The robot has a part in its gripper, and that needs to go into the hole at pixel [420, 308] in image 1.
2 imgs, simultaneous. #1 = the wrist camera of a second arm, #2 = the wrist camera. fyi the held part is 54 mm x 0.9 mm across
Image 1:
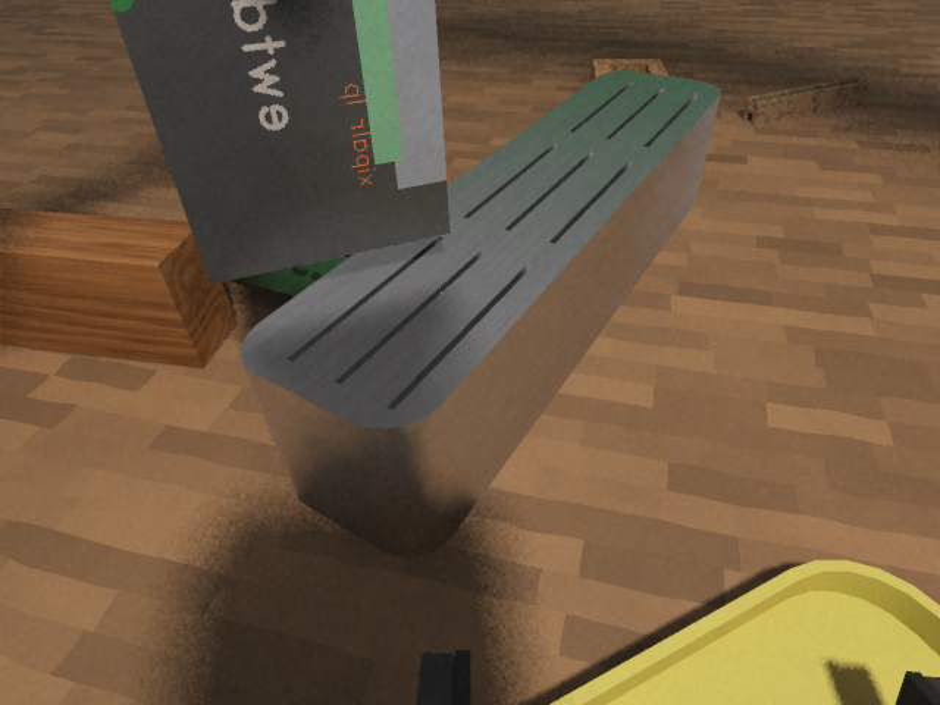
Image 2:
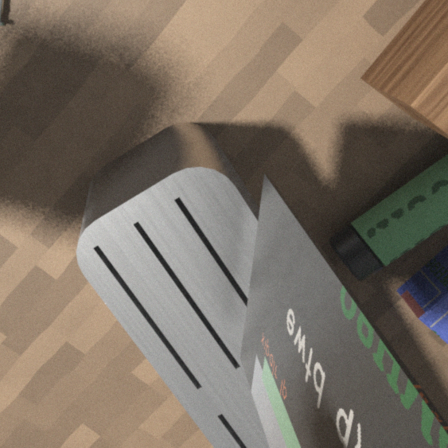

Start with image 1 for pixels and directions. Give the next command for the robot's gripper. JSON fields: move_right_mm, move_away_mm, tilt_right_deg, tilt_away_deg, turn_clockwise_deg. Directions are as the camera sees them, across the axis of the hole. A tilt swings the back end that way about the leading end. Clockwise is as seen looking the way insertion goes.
{"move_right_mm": 16.5, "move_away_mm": -12.3, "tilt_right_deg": 0, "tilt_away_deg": -3, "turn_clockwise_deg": -36}
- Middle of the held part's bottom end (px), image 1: [336, 257]
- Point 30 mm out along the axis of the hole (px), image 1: [406, 182]
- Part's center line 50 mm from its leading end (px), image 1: [285, 3]
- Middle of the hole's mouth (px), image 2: [188, 298]
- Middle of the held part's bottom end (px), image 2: [253, 270]
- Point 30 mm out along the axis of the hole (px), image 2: [199, 367]
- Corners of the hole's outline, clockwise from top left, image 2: [134, 226], [139, 223], [239, 364], [234, 367]
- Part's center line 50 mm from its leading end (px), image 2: [317, 411]
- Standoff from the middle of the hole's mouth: 8 mm
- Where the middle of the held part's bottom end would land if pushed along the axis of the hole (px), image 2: [247, 255]
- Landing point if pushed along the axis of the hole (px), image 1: [342, 287]
